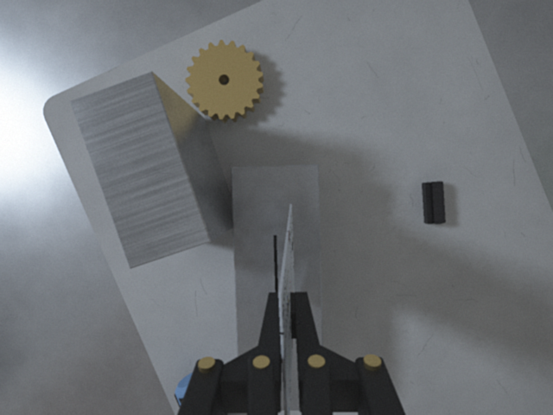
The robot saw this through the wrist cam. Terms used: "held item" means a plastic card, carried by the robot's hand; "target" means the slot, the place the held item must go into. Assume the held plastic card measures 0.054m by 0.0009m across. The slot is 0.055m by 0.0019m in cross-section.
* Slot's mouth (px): [276, 283]
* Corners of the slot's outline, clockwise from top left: [273, 235], [276, 235], [279, 331], [276, 331]
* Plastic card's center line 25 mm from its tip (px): [291, 274]
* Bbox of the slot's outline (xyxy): [273, 235, 279, 331]
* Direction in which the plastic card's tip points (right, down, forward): [0.07, -0.28, 0.96]
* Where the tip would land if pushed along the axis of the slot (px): [292, 249]
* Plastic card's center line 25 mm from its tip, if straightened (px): [293, 262]
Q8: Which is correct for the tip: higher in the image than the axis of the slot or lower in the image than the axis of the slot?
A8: Higher
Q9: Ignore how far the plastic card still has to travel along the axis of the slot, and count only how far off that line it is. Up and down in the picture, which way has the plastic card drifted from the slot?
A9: Up
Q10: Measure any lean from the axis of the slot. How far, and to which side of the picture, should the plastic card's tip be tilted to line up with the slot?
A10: 2° to the left
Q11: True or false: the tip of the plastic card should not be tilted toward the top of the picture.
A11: True
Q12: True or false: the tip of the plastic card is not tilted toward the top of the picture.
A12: False
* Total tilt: 14 degrees
